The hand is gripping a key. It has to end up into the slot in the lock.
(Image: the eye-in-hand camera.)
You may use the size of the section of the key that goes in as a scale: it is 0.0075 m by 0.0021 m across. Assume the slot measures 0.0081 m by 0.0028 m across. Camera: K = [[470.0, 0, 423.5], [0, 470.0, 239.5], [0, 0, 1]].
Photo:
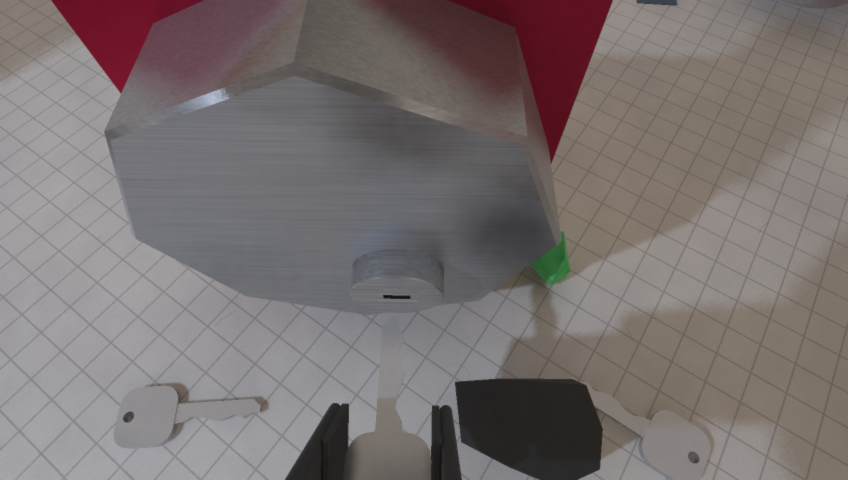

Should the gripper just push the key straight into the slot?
Yes. It's lined up and straight, so push it straight in.
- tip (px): (395, 317)
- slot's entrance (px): (396, 296)
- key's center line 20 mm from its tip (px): (392, 388)
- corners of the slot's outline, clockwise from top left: (382, 294), (410, 295), (410, 298), (383, 298)
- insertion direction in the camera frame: [0.02, -0.87, 0.48]
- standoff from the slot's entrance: 0.66 cm
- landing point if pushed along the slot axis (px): (396, 296)
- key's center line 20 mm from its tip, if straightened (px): (392, 388)
